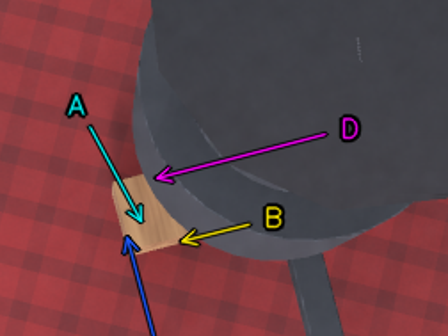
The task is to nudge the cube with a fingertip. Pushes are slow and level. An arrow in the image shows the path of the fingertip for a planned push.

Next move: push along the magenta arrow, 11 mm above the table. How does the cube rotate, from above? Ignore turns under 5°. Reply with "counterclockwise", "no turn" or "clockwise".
counterclockwise
